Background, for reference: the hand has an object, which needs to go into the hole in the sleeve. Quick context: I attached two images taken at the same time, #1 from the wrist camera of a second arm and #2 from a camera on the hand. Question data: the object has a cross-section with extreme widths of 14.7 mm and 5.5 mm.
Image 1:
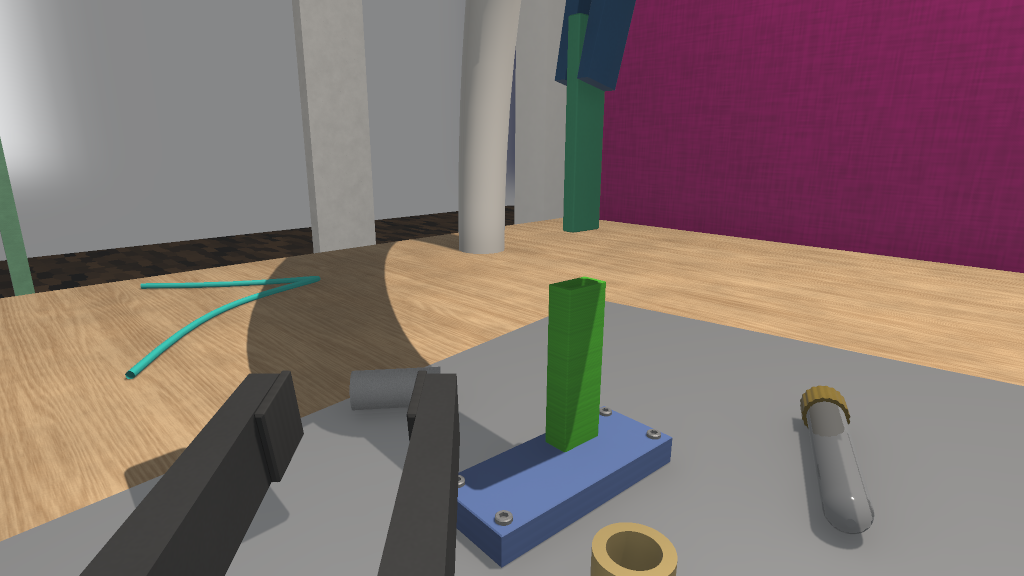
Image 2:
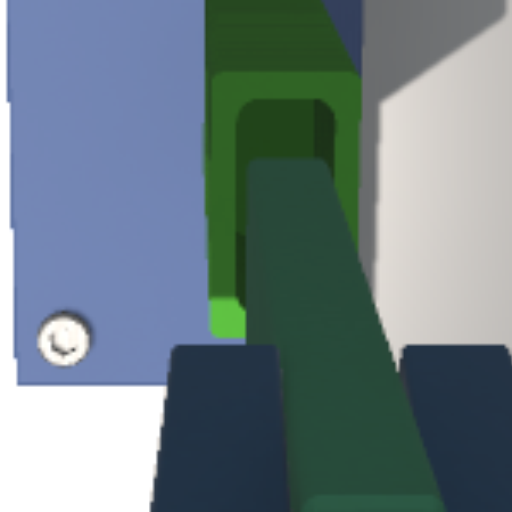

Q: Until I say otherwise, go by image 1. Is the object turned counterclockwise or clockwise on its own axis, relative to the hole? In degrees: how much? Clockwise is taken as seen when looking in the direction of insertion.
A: 0°
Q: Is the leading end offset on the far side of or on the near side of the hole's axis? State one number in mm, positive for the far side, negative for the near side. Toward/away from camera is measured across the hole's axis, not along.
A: -0.7
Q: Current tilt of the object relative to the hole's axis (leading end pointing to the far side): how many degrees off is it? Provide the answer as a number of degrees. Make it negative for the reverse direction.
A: 0
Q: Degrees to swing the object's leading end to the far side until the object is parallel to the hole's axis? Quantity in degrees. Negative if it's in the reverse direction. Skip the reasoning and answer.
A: 0
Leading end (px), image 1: x=581, y=230
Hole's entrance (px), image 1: x=577, y=283
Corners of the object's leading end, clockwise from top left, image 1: x=563, y=231, x=588, y=227, x=597, y=229, x=572, y=232
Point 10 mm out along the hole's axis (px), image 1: x=578, y=257
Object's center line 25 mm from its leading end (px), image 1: x=583, y=161
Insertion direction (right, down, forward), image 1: [-0.01, 0.97, 0.26]
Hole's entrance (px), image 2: x=284, y=207
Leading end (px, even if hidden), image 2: x=286, y=264
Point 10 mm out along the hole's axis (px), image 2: x=290, y=235
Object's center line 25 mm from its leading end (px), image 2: x=305, y=358
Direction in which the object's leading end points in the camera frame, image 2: [0.00, -0.34, 0.94]
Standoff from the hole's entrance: 20.6 mm
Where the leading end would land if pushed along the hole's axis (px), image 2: x=275, y=204
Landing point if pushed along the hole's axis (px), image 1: x=578, y=283
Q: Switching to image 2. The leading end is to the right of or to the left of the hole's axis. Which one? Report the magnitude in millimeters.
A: 0.7 mm left
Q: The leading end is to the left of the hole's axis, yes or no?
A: Yes
